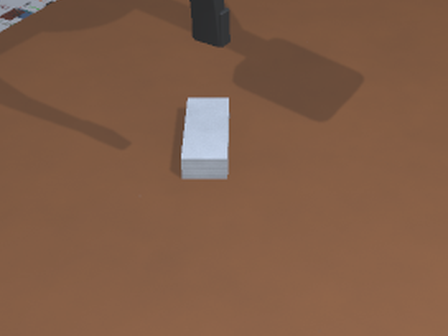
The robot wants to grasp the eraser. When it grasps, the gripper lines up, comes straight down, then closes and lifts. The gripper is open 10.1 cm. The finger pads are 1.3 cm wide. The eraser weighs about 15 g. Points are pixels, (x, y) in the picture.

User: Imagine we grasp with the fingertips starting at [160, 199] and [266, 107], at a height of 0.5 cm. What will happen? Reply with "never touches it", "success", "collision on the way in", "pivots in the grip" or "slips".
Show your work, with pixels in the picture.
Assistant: Way in: clear.
The fingers overlap it by 0.8 cm from their tips.
Width at the pads: 3.4 cm
Once gripped, the pads press on it about 10° from head-on.
Weight: about 15 g
Center of mass: [206, 136], 1.4 cm horizontally from the middle of where it's gripped
The pads can hold that.
Answer: success
